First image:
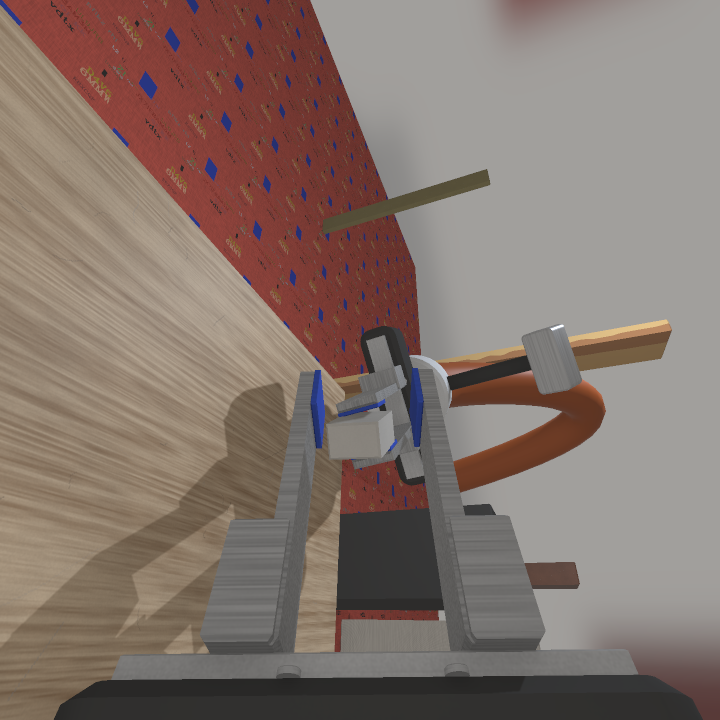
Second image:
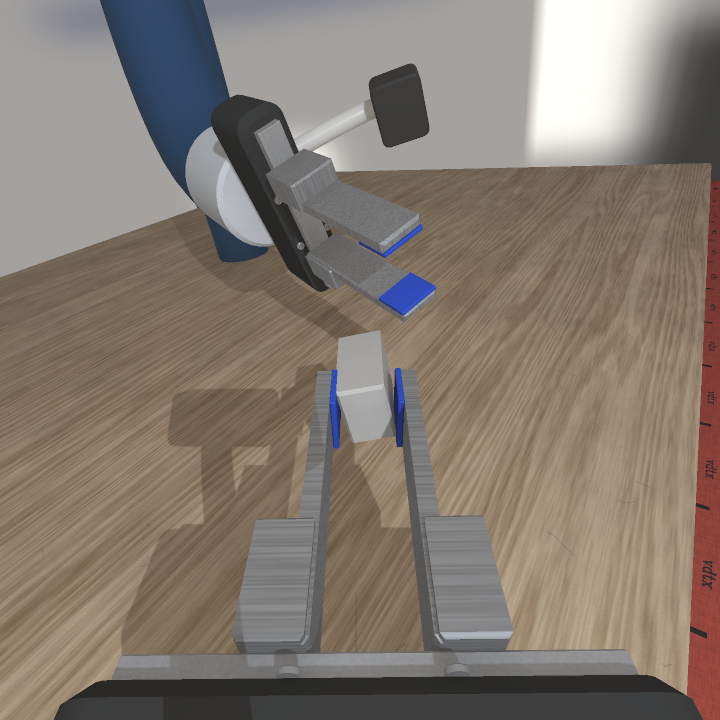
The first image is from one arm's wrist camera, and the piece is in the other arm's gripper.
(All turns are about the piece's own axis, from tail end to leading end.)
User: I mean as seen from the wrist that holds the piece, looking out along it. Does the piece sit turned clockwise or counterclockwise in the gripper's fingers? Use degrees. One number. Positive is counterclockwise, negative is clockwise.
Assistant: +11
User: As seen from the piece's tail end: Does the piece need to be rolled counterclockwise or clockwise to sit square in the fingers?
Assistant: clockwise
